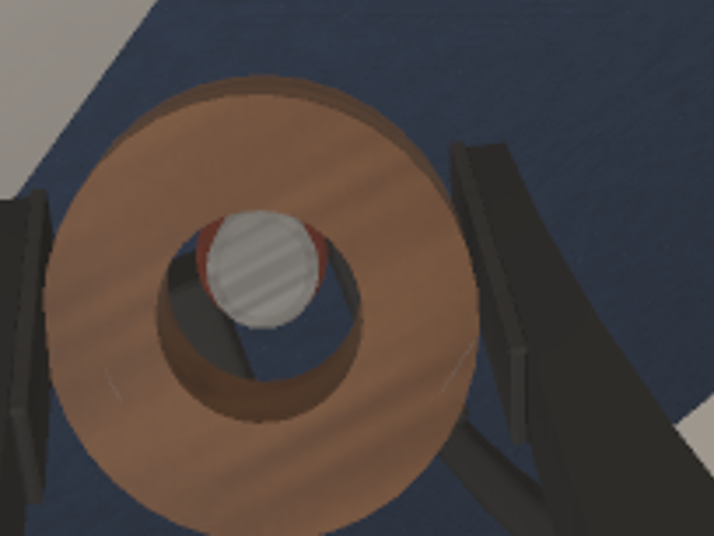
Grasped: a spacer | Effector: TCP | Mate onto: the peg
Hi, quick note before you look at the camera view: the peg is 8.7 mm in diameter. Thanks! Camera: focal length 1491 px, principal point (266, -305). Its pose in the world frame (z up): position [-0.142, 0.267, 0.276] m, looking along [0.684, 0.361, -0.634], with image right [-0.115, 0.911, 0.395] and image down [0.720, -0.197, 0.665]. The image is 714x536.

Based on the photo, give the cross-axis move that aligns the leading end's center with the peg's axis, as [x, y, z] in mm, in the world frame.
[0.2, -0.1, 0.3]

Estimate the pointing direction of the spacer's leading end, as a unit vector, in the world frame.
[0.72, 0.39, -0.57]

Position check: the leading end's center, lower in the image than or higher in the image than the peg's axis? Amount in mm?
Higher, 0.4 mm

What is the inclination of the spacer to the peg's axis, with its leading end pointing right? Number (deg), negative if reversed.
3

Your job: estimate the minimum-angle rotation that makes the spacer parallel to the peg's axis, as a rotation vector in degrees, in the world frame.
[0, -11, -8]

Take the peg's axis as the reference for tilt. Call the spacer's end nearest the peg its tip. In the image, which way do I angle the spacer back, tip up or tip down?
Tip down

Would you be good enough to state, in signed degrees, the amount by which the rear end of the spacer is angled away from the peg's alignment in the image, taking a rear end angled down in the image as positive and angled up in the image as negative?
+13°

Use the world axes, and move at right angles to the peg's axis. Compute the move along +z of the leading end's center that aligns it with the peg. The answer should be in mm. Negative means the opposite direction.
0.3
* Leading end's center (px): (264, 281)
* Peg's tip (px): (262, 269)
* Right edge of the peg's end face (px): (307, 269)
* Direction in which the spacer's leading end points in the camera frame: [0.05, 0.06, 1.00]

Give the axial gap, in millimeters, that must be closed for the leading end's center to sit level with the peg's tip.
Hard to tell from nearly end-on: roughly 12 to 26 mm. A side view would help.
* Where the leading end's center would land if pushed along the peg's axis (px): (263, 263)
